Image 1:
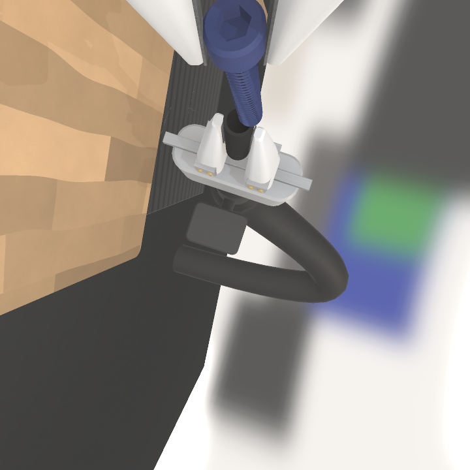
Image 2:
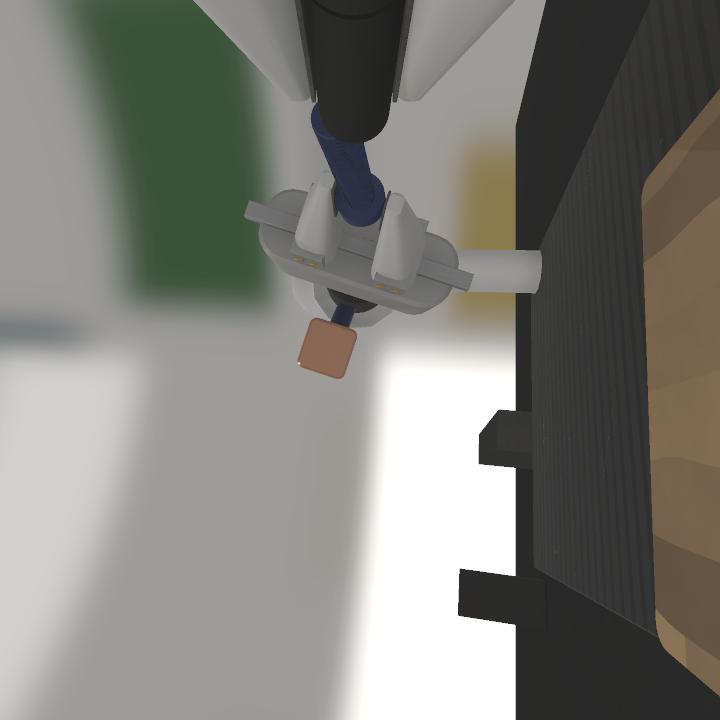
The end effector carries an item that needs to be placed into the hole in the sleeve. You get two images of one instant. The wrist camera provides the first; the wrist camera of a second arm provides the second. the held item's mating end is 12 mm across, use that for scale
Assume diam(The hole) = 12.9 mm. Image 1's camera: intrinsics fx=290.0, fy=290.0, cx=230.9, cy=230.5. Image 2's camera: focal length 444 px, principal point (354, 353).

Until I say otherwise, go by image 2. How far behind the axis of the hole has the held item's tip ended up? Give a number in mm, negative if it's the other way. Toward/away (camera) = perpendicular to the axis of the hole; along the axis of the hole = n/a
2.1

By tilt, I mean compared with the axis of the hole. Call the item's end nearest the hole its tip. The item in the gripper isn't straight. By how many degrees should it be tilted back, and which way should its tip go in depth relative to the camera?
1.5°, tip toward the camera

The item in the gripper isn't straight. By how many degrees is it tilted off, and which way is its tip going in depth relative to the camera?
1.5°, tip away from the camera

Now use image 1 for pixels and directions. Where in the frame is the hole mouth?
(238, 120)

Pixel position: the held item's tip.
(250, 115)

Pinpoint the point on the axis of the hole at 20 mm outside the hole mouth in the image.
(239, 103)

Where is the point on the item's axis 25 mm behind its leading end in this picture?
(245, 89)

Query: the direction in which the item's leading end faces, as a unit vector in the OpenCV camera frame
[0.15, 0.02, 0.99]

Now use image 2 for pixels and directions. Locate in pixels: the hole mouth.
(354, 108)

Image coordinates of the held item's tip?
(332, 115)

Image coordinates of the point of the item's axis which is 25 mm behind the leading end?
(347, 160)

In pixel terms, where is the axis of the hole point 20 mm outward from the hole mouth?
(354, 148)

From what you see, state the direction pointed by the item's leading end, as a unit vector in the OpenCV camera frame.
[-0.14, -0.02, -0.99]

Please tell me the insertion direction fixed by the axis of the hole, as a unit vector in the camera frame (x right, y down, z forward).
[0.00, 0.00, -1.00]

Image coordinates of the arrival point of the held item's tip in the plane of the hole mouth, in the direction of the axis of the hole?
(331, 100)

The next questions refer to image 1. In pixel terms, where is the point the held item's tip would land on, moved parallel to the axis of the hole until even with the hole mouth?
(249, 120)

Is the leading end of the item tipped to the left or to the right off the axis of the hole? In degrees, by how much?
7.9° right

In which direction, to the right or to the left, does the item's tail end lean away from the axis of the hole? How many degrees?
7.9° left

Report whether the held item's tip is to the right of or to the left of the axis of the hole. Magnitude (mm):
5.7 mm right

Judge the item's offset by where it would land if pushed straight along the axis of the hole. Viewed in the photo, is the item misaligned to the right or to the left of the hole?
Right
